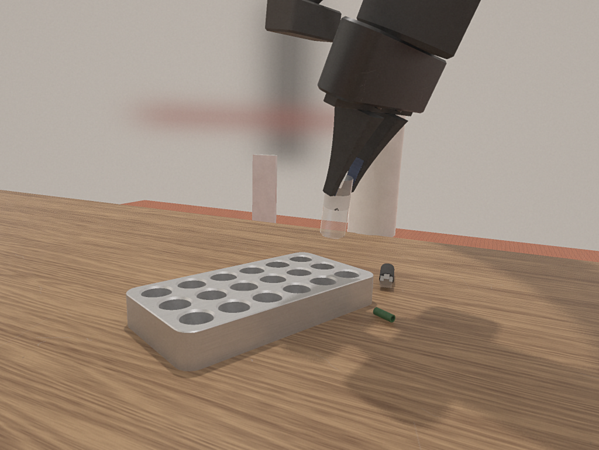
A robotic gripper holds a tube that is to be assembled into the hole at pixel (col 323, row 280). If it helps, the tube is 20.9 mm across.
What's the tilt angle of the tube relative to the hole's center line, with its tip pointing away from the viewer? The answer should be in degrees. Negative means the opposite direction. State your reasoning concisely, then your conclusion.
If it were straight, the tube would be seen about 77° from end-on
It's seen about 67° from end-on
Its top leans 77 - 67 = 10° toward the viewer, so its tip points away from the viewer
=> +10
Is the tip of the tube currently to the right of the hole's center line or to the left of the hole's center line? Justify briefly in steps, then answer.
Tip at (332, 234), hole at (323, 280)
Gap along the axis ≈ 35.8 mm
Pushed straight in, it lands at (330, 275)
Its miss has a component of 7.2 px to the right
Scale that way ≈ 1.2 px/mm
Offset = 7.2 / 1.2 = 6.0 mm
=> Right
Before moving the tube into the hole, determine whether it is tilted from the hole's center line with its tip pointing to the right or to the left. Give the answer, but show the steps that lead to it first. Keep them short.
Tip at (332, 234)
30 mm back along its center line: (336, 200)
If it were straight, that would be at (333, 198)
The difference has a component of 3.0 px to the right
At about 1.24 px/mm, that's 3.0 / 1.24 = 2.4 mm
Its top leans asin(2.4 / 30) = 5° that way, so its tip points to the left
=> Left
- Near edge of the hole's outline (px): (322, 284)
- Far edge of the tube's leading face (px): (332, 229)
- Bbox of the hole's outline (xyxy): [309, 275, 336, 284]
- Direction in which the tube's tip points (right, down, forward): [-0.09, 0.92, 0.38]
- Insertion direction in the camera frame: [-0.03, 0.98, 0.20]
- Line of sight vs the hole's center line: 71°
